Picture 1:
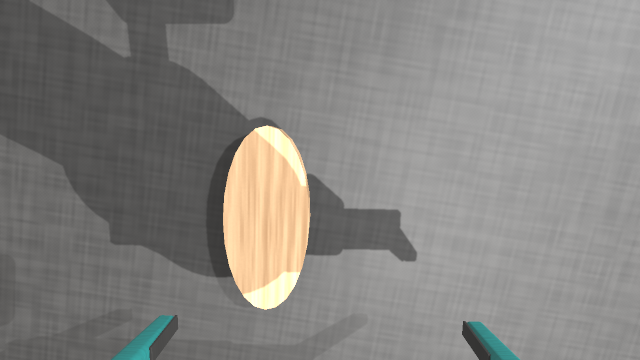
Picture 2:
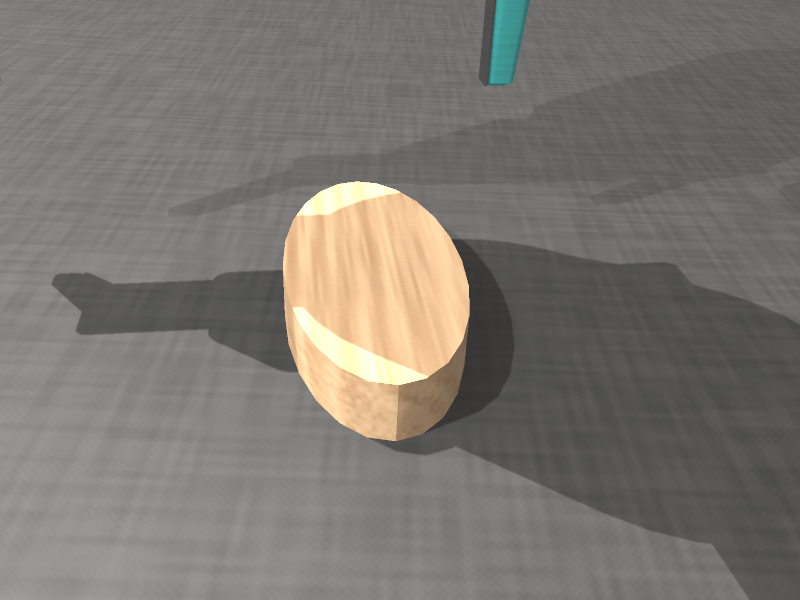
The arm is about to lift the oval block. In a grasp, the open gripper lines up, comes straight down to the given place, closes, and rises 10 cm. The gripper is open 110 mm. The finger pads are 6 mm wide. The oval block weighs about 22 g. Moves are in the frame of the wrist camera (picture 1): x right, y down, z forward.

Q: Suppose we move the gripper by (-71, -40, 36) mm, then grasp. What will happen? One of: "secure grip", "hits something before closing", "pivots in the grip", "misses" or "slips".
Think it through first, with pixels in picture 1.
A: Open fingertips: (65, 210) and (287, 214)
Their height above the table: 3 mm
Way in: a finger hits the oval block at (285, 225).
Answer: hits something before closing

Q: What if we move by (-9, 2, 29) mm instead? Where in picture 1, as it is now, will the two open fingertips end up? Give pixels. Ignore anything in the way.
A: (184, 299) and (416, 304)

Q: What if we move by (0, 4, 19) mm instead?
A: (196, 312) and (443, 317)
